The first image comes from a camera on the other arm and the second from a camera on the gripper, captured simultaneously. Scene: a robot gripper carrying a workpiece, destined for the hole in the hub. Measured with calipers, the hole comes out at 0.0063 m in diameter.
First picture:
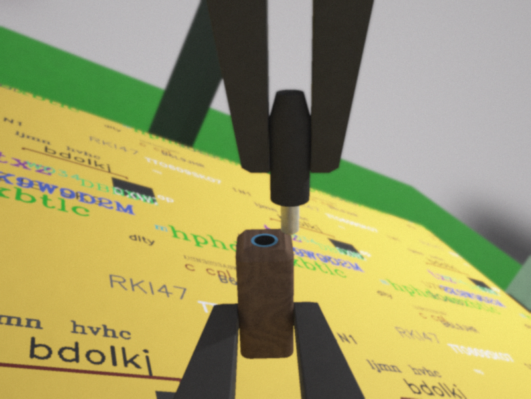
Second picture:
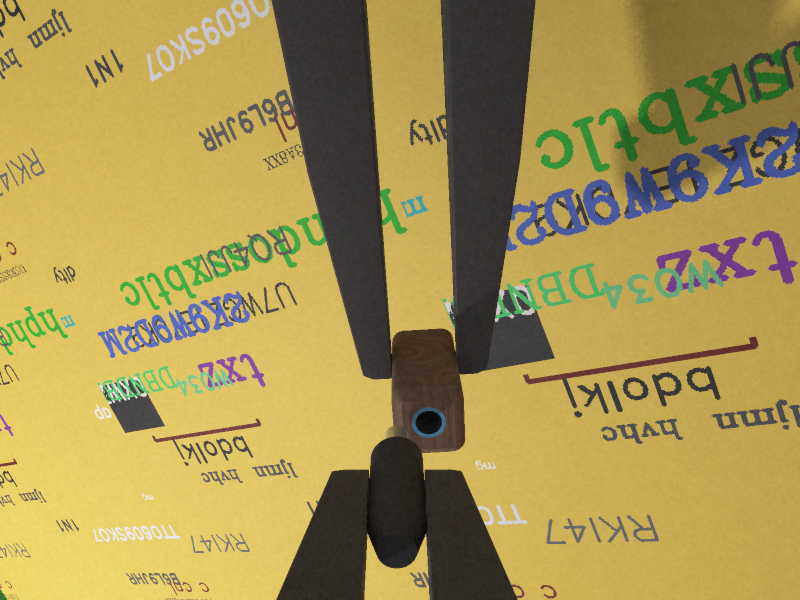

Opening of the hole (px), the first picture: [264, 240]
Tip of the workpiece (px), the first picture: [289, 231]
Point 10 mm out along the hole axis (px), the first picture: [263, 210]
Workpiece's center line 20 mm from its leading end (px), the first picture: [289, 169]
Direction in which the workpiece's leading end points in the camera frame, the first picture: [0.02, 0.91, 0.41]
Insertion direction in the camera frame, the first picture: [0.02, 0.91, 0.41]
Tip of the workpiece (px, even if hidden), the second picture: [396, 434]
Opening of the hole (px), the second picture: [428, 422]
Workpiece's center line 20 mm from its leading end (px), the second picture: [396, 482]
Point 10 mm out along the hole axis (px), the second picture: [430, 444]
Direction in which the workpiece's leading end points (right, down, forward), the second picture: [0.00, -0.34, 0.94]
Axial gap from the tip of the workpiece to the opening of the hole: 2 mm
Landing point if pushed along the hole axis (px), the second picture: [396, 430]
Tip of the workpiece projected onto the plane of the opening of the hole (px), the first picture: [289, 237]

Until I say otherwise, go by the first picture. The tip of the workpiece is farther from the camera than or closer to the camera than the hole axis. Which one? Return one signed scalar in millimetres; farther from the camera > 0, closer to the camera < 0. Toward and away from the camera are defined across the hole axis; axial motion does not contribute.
+2

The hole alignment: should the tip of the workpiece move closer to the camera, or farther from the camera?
Closer

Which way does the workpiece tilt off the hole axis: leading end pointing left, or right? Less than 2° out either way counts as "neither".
neither
